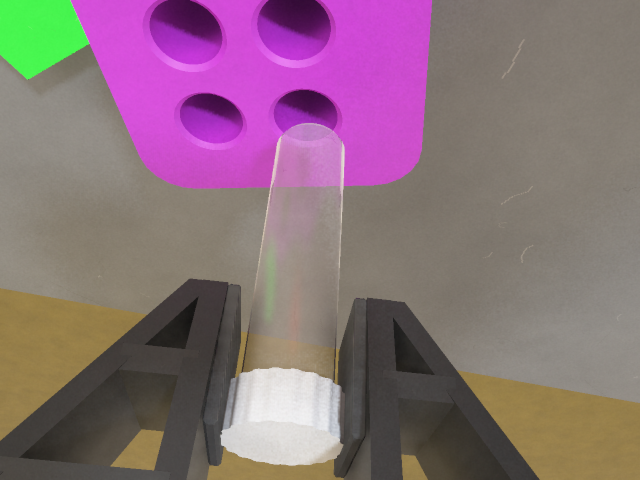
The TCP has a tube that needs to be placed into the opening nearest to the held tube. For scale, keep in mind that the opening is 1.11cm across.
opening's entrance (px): (305,119)
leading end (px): (311,147)
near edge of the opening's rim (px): (307,93)
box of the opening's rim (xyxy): [273, 93, 337, 144]
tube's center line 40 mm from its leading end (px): (286,391)
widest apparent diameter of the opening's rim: 64 px
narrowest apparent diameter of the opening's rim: 51 px
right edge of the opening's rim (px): (337,123)
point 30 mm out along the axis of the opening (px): (289,259)
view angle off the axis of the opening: 39°
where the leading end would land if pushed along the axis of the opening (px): (315,103)
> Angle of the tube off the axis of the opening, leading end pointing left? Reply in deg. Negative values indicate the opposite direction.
0
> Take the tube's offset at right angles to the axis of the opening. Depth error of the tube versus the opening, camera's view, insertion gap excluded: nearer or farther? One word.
nearer
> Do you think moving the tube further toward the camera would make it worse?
Yes
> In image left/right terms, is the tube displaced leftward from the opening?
No
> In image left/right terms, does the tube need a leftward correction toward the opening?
Yes
